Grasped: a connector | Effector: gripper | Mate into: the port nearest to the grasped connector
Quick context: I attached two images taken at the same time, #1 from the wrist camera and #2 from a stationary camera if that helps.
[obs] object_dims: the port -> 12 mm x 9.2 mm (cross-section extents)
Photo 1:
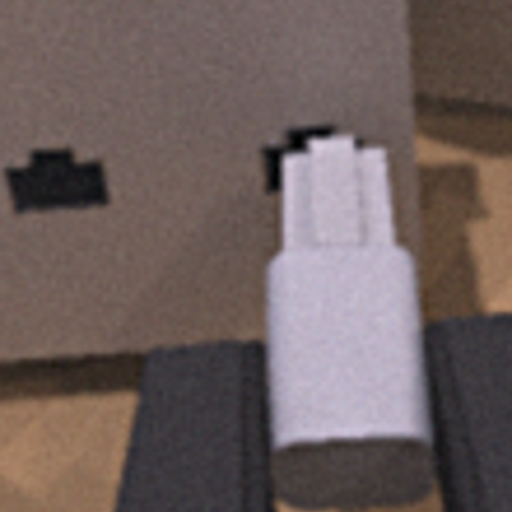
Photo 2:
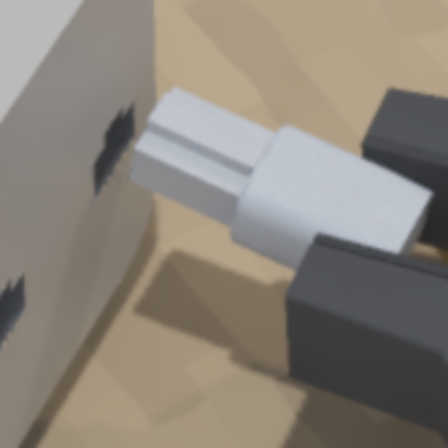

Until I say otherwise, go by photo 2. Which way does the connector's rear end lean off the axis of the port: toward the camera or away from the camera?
Away
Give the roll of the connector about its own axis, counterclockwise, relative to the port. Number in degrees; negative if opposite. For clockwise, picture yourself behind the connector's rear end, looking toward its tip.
-0.3
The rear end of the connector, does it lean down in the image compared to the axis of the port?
Yes
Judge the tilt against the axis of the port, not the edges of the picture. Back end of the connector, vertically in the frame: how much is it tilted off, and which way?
5.8°, down
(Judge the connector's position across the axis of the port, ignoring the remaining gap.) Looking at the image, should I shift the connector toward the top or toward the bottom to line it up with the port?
Shift it toward the bottom of the image.
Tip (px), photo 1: [335, 170]
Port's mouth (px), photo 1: [313, 167]
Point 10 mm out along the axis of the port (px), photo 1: [315, 224]
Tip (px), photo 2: [150, 132]
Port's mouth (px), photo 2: [114, 150]
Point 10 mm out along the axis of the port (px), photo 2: [185, 174]
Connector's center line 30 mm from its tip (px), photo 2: [363, 231]
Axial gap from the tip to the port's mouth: 4 mm
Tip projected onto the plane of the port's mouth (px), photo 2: [122, 123]
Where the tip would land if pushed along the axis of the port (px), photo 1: [333, 149]
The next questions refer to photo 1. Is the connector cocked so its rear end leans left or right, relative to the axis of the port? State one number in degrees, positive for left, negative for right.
0.0
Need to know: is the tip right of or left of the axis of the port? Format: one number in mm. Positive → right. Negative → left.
3
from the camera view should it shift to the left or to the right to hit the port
to the left
